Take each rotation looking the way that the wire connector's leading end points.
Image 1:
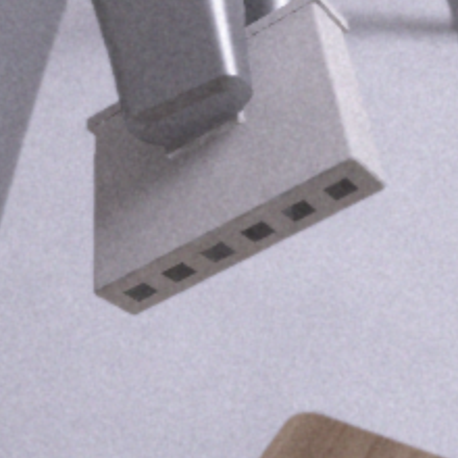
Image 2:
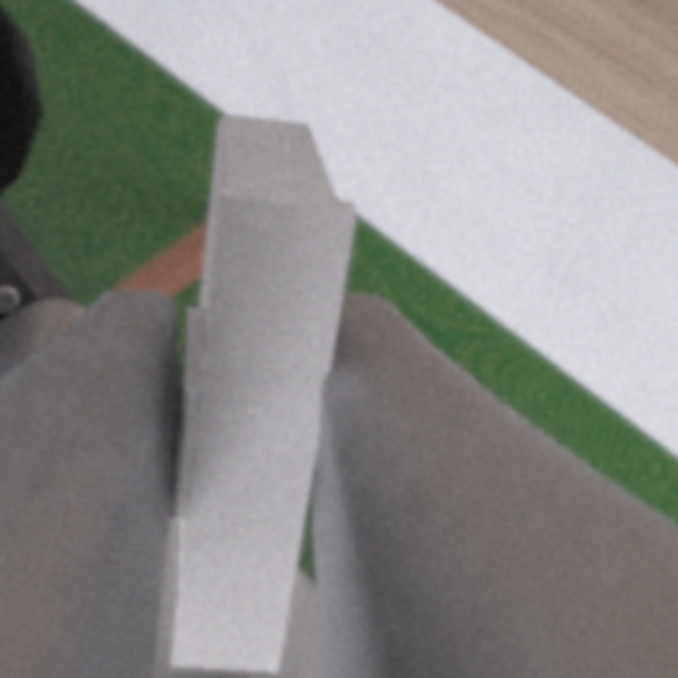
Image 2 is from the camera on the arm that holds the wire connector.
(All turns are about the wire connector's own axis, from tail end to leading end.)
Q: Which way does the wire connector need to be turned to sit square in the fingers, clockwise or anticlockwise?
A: Anticlockwise
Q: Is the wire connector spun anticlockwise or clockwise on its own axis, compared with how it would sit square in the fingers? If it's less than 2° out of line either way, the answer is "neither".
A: Clockwise
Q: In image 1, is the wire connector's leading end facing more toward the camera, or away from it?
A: Toward
